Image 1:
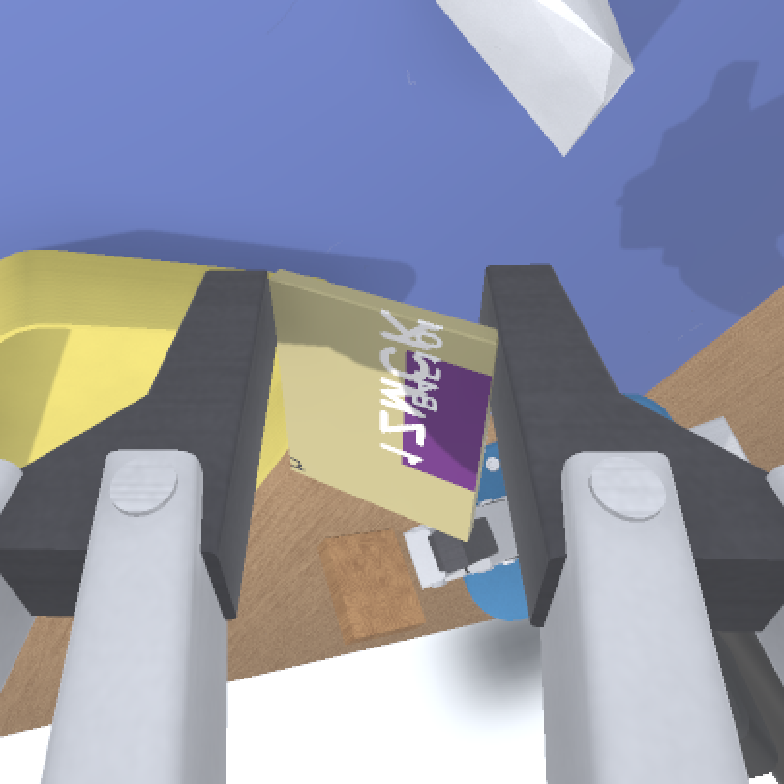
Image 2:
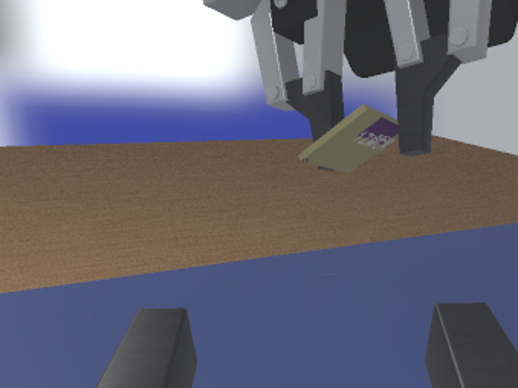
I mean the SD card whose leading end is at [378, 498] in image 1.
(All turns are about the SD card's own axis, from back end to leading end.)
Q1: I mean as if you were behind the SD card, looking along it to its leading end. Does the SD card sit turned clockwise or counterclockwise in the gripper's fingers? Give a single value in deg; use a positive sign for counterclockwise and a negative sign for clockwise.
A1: -25

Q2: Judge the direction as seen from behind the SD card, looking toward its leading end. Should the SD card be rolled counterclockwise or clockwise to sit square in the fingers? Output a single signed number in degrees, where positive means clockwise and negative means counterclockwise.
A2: -25

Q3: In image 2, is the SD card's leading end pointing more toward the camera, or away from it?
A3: toward
